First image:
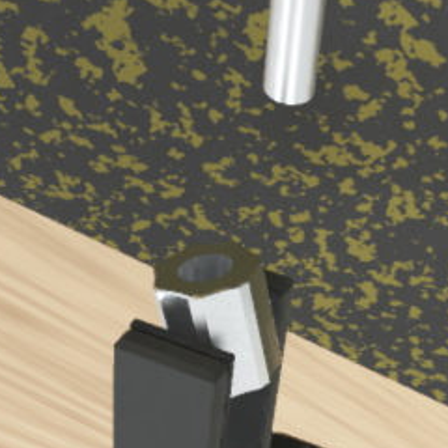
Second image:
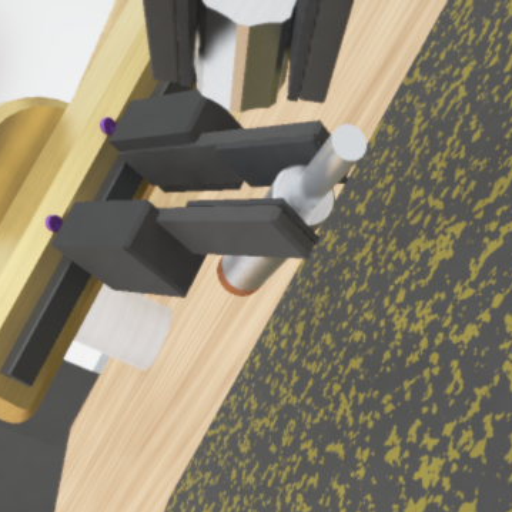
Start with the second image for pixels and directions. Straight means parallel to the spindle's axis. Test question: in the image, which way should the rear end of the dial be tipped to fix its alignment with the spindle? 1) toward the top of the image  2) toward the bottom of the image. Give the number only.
2

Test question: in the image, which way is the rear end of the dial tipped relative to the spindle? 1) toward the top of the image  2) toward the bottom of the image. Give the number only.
1

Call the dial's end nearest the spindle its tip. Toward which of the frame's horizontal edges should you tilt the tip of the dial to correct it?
Toward the top edge

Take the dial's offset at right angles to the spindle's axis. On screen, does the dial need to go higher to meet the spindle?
No

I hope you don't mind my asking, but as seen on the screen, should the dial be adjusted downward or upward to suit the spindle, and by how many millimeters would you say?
Downward, 1.7 mm

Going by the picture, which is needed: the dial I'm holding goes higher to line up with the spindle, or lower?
lower

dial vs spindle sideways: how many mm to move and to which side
24.7 mm, right

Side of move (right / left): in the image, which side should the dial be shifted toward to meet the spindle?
Right

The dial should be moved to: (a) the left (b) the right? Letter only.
b

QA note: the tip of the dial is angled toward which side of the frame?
Right

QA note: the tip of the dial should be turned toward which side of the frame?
Left
